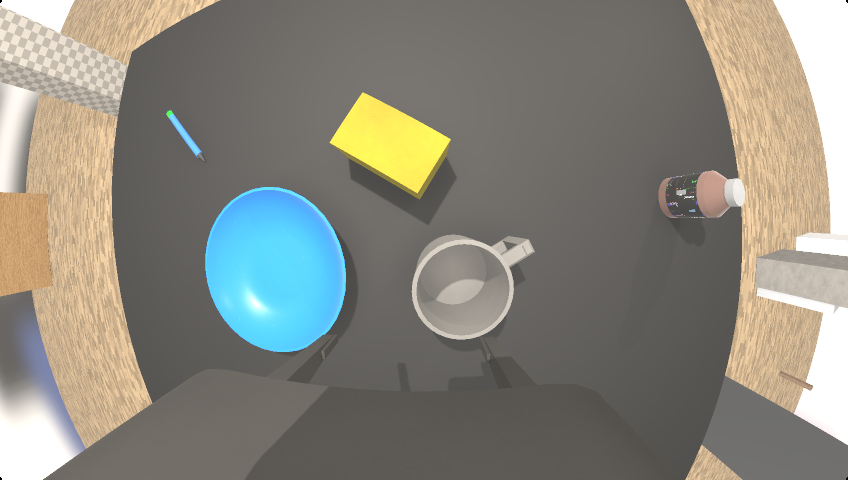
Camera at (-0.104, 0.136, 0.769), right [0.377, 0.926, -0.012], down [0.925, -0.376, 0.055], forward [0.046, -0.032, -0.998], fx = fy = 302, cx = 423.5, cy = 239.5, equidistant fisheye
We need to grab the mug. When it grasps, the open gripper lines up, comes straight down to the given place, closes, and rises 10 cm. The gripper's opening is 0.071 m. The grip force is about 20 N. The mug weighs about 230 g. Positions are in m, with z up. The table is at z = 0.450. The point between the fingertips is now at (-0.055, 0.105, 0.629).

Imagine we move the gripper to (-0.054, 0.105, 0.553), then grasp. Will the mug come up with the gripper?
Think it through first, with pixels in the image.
Open fingertips: (366, 302) and (462, 303)
Their height above the table: 0.103 m
Way in: clear.
Between the pads: nothing. They close 0.006 m short of it.
Answer: No.

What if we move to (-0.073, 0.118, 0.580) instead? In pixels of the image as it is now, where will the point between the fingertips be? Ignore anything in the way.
(420, 280)

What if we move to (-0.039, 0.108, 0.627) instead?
(425, 363)

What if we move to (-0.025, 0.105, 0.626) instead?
(429, 385)

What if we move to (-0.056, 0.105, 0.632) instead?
(405, 340)

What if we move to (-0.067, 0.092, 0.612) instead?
(378, 318)

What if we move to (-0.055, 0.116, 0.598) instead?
(427, 315)

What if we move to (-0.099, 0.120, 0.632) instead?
(398, 247)

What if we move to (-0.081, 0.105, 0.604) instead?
(391, 282)
